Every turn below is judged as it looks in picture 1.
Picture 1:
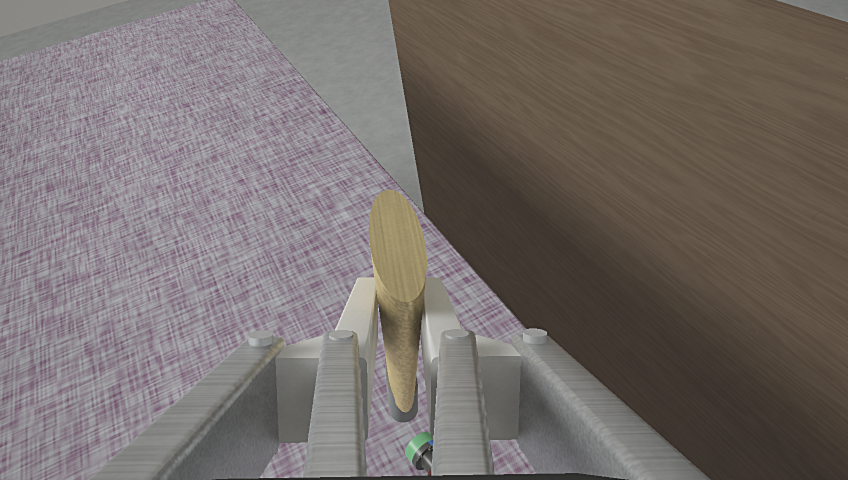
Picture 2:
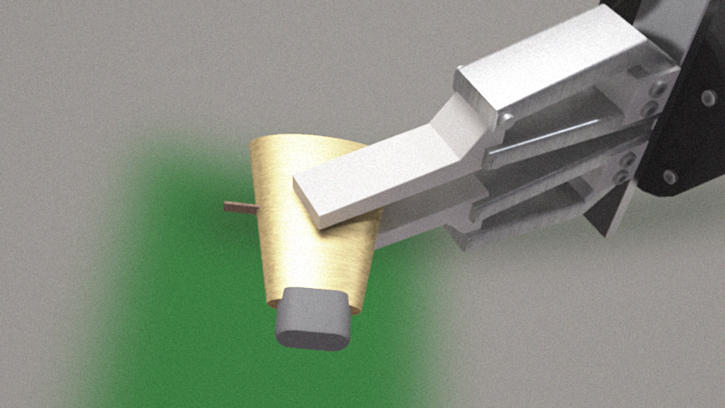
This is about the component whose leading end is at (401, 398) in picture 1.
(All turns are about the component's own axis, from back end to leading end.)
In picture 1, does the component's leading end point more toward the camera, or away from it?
Away
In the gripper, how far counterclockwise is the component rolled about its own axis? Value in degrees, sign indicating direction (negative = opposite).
6.5
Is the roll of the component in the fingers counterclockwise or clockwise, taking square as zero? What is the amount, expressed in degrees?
Counterclockwise, 6.5°
